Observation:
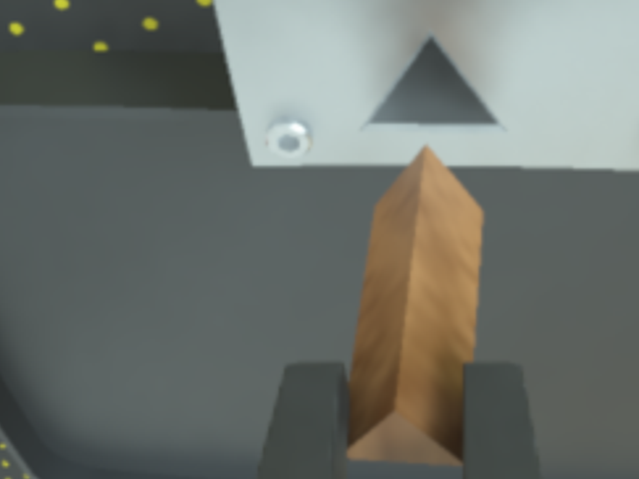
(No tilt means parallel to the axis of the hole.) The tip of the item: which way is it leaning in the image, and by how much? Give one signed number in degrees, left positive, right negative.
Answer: -3°
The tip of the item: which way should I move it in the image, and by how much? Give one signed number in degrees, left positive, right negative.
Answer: 3°
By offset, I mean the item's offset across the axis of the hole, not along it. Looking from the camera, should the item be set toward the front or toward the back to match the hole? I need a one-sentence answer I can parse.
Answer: It should be set toward the front.
